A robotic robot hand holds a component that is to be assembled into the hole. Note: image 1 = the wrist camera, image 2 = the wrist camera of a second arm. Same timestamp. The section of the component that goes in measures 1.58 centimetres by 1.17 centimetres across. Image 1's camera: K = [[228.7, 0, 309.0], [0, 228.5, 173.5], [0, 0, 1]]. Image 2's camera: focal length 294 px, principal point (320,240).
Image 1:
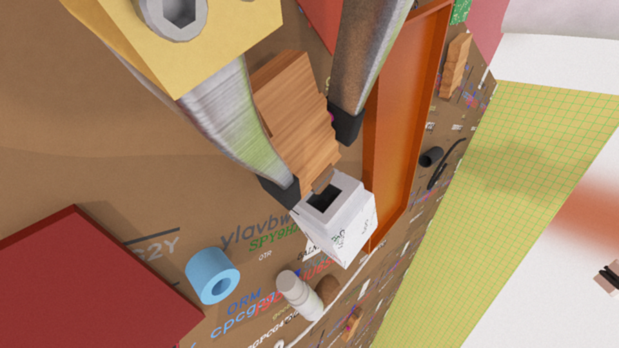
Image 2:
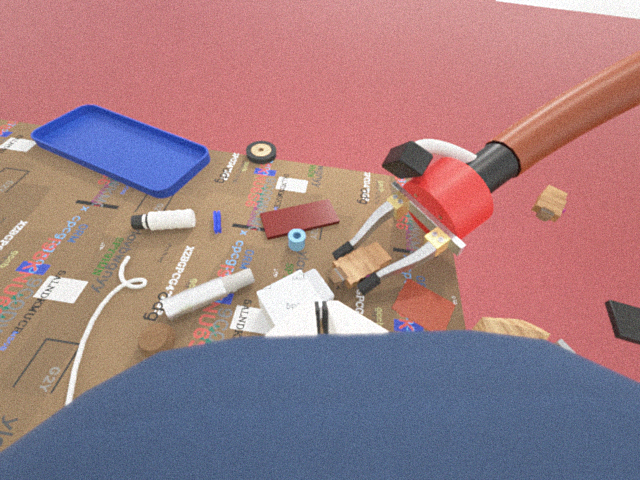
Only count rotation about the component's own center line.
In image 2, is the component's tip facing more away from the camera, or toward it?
Toward
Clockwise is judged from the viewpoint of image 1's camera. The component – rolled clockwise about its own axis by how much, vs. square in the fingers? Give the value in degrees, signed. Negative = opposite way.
0
